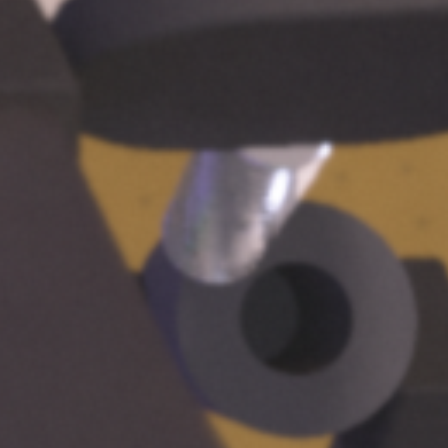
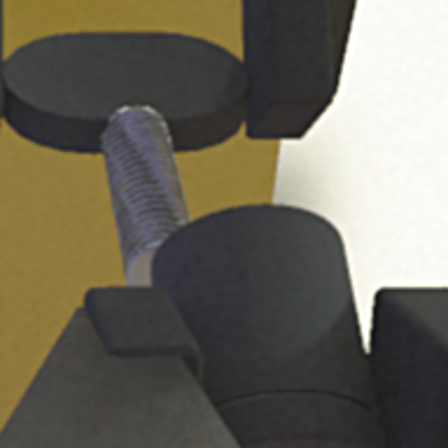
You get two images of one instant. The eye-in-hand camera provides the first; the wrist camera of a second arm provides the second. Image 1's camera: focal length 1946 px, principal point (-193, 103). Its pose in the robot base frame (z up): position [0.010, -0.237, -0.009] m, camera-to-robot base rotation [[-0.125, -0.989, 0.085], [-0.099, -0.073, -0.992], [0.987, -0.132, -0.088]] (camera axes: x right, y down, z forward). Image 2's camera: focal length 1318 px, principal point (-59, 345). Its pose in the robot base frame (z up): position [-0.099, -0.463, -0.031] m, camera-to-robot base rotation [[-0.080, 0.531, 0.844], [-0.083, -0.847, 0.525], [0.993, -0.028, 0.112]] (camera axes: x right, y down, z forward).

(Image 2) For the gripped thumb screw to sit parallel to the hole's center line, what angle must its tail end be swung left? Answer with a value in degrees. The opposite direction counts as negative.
-4

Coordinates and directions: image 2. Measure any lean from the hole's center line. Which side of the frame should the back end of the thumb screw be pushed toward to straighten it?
Right

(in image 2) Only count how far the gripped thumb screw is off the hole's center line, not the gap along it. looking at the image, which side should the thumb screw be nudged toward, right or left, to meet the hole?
right

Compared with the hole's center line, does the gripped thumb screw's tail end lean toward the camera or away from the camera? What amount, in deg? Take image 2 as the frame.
Away, 16 degrees

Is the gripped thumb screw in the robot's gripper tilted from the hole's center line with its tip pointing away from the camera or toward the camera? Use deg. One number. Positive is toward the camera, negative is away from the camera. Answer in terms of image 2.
16

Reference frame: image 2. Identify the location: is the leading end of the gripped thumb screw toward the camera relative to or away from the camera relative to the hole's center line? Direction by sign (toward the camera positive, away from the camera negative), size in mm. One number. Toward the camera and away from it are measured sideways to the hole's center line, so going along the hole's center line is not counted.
-4.8

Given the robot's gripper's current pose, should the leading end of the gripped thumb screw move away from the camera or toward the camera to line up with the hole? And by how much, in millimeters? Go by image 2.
Toward, 4.8 mm
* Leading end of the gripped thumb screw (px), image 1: (212, 236)
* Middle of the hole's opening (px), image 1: (296, 318)
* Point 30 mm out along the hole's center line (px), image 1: (409, 331)
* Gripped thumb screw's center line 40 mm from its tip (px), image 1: (323, 27)
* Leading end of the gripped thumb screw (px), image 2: (163, 273)
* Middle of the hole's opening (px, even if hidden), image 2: (246, 263)
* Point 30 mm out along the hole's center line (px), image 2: (212, 39)
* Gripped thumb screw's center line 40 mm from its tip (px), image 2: (120, 75)
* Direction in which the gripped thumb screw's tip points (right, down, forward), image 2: [0.01, 0.66, -0.75]
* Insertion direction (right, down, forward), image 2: [0.00, 0.85, -0.53]
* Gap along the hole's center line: 3.4 mm
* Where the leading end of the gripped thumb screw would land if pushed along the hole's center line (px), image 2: (166, 301)
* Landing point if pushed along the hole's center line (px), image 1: (203, 236)

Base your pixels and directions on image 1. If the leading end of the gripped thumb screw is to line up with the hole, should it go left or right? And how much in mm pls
Right, 7.0 mm

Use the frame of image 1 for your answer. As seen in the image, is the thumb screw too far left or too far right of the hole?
Too far left
